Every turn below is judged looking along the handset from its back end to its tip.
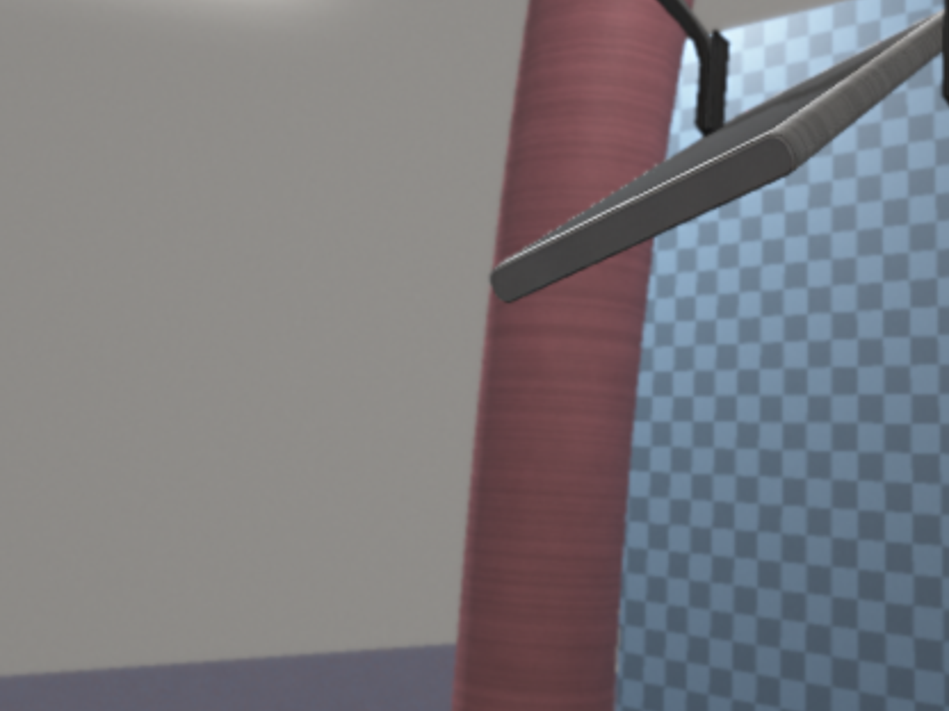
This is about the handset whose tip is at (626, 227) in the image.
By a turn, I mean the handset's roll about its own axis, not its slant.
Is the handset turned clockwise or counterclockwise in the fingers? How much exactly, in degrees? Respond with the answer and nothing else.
Clockwise, 18.0 degrees
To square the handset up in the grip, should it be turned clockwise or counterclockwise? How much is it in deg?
Counterclockwise, 18.0 degrees
